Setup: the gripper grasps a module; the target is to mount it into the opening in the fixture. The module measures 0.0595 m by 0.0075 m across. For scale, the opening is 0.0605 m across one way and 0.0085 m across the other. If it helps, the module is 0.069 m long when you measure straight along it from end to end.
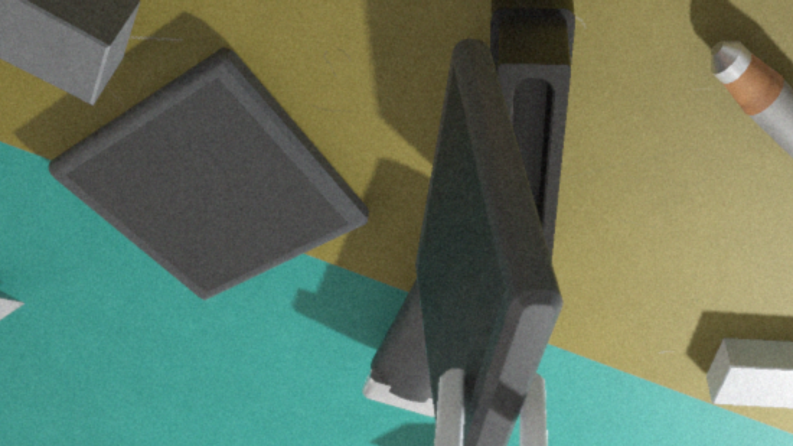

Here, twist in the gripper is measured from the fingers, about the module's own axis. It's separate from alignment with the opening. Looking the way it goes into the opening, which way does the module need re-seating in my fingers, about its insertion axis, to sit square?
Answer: Counterclockwise

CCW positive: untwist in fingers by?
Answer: +11°

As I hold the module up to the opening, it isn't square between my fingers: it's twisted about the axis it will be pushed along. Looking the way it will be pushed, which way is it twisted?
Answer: Clockwise

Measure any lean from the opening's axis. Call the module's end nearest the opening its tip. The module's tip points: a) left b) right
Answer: a

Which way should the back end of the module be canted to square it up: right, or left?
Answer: It should be canted left.

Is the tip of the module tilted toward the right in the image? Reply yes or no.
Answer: no

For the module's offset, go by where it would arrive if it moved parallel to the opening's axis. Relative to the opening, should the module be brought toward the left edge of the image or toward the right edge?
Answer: It should be brought toward the right edge.

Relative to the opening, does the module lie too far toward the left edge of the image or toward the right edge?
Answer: It lies too far toward the left edge.

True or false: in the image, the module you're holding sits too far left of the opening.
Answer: True

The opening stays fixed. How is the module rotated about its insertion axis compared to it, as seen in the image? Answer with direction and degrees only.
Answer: clockwise 11 degrees

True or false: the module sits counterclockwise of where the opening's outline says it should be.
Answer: False.

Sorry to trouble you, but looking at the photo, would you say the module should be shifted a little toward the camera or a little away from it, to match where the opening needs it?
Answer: away
